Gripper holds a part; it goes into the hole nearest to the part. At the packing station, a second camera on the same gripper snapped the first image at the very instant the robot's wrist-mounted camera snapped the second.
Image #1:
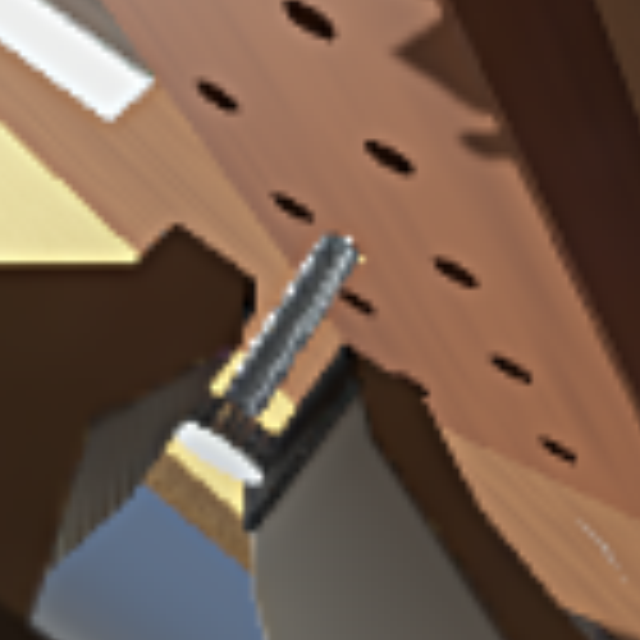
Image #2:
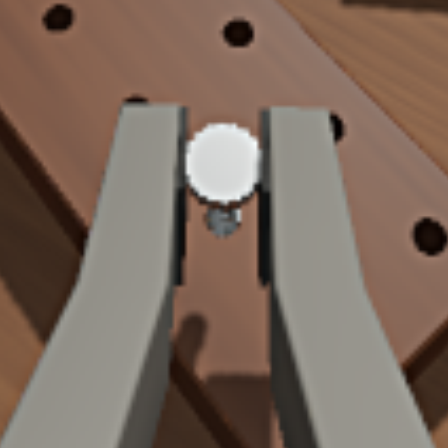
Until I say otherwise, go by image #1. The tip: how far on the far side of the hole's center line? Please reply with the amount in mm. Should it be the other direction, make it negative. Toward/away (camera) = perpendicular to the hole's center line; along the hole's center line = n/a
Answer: -5.1

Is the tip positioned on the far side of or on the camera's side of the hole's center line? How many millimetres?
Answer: camera's side, 5.1 mm
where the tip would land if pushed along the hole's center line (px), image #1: (406, 145)
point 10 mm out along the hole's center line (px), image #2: (223, 187)
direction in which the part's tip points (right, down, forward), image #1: [0.53, -0.77, 0.37]
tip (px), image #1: (342, 245)
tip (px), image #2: (223, 222)
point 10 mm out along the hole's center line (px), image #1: (332, 246)
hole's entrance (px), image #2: (223, 218)
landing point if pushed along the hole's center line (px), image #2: (222, 255)
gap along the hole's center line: 10.9 mm
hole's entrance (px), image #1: (389, 158)

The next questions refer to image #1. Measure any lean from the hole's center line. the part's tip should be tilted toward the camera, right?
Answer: yes

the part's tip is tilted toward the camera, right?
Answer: no

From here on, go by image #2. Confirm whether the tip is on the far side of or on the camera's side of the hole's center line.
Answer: camera's side

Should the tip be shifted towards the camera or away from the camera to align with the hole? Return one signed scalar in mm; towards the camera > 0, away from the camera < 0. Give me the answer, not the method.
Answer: -5.2
